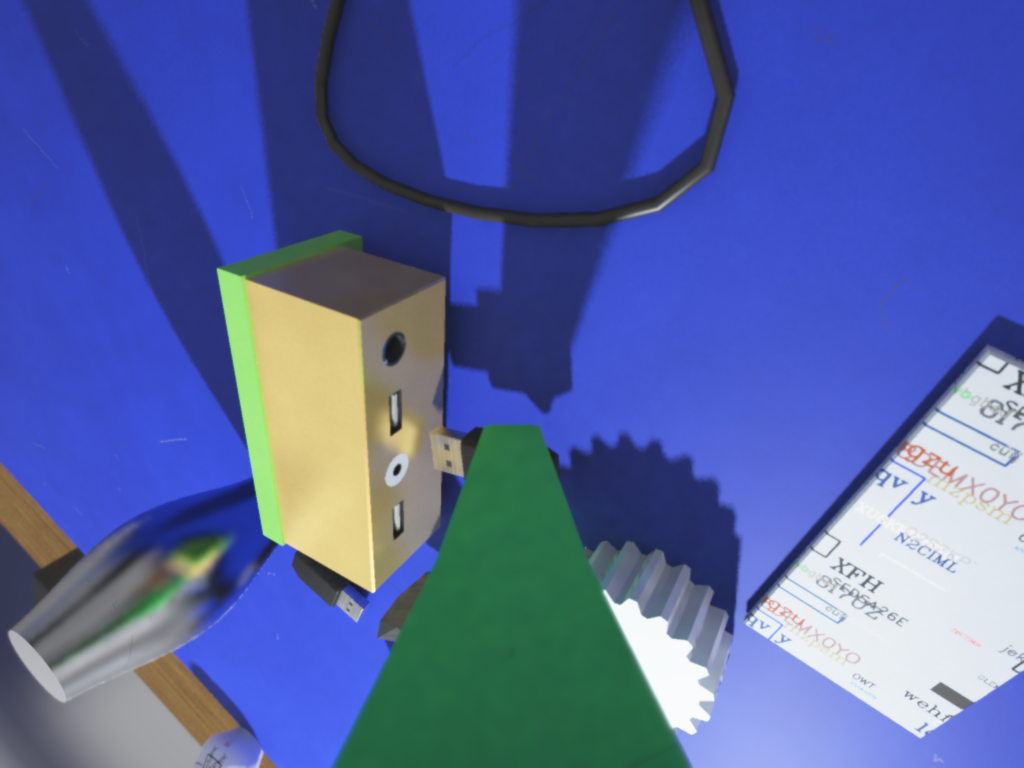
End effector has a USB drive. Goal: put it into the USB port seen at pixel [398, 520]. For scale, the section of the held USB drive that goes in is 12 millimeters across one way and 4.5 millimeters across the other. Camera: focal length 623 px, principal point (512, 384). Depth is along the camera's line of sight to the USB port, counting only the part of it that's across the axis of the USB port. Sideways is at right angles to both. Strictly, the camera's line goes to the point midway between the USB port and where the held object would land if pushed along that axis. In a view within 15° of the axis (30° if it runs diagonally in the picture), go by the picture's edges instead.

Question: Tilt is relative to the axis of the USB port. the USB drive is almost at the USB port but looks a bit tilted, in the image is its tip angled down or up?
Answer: its tip is angled down.
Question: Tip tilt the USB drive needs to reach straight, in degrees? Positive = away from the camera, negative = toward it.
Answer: -8°
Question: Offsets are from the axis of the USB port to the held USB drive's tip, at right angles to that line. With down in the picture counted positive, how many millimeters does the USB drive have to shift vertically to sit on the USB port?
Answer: 23.0 mm
